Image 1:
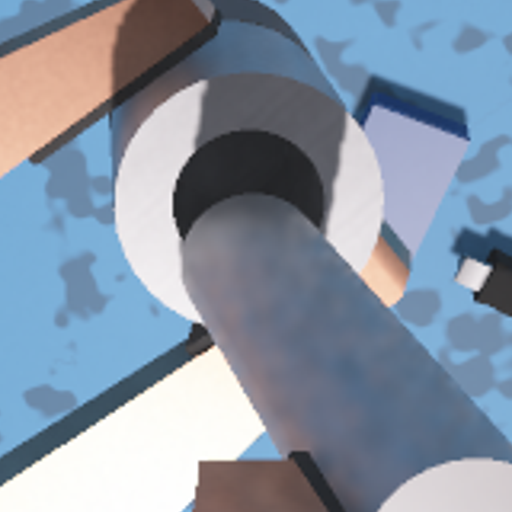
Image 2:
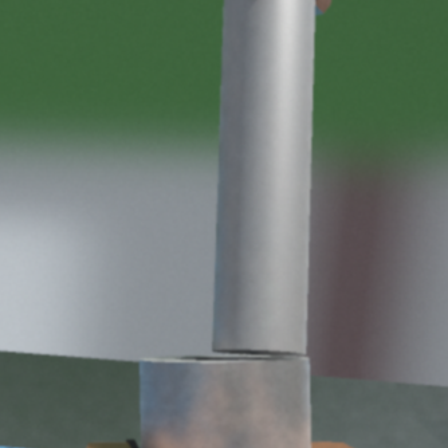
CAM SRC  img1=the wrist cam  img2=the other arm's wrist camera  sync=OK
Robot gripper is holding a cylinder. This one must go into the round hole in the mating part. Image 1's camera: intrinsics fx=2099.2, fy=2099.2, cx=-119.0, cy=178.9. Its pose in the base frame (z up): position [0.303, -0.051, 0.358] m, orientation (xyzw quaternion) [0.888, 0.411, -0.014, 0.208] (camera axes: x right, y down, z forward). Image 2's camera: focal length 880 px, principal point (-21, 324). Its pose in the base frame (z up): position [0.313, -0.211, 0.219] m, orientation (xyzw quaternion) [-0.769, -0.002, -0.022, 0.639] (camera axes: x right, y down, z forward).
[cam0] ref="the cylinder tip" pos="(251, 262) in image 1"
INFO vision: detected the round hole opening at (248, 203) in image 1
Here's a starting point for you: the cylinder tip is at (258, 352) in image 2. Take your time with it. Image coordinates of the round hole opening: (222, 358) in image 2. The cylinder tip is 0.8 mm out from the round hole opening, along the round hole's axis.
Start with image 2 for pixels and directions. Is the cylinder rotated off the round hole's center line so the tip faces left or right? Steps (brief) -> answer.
Tip at (258, 352)
30 mm back along its center line: (264, 129)
If it were straight, that would be at (254, 123)
The difference has a component of 11.1 px right
At about 7.94 px/mm, that's 11.1 / 7.94 = 1.4 mm
Its back end leans asin(1.4 / 30) = 3° that way, so its tip points left
Answer: left

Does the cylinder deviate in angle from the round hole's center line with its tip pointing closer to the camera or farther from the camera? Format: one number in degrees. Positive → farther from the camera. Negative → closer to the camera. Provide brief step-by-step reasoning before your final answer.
If it were straight, the cylinder would be seen about 88° from end-on
It's seen about 93° from end-on
Its back end leans 93 - 88 = 5° farther from the camera, so its tip points closer to the camera
Answer: -5

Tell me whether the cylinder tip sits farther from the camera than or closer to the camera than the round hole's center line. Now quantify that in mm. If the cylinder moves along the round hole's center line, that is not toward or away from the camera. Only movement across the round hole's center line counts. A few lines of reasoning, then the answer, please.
Image 2: tip at (258, 352), round hole at (222, 358)
Image 1: tip at (251, 262), round hole at (248, 203)
Let g be the gap along the axis, d the offset away from image 2's camera, and s the offset to the right in image 2
s ≈ 4.6 mm
In image 2 it looks 0.7 mm out along the axis: 1.0 g + 0.04 d = 0.7
In image 1 it looks -1.3 mm across the axis (right is positive): 1.0 d + 0.05 s = -1.3
Solving: g = 0.8 mm, d = -1.5 mm
Answer: 1.5 mm closer

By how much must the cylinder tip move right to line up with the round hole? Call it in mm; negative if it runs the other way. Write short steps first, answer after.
Tip at (258, 352), round hole at (222, 358)
Gap along the axis ≈ 0.8 mm
Pushed straight in, it lands at (258, 358)
Its miss has a component of 36.0 px right
Scale that way ≈ 7.86 px/mm
Offset = 36.0 / 7.86 = 4.6 mm
Answer: -4.6

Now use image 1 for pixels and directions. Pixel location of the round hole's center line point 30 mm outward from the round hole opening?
(280, 301)

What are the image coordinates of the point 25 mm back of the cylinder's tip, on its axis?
(316, 352)

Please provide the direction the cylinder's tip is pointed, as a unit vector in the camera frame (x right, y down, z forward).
[-0.01, -0.22, 0.98]

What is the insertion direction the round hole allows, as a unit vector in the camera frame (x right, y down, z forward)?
[0.09, -0.21, 0.97]

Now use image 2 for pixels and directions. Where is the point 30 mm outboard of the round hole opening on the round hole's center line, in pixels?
(218, 135)

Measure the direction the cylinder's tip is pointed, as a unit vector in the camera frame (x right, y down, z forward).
[-0.05, 1.00, -0.08]

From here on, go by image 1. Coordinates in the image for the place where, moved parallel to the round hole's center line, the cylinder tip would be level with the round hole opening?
(250, 260)
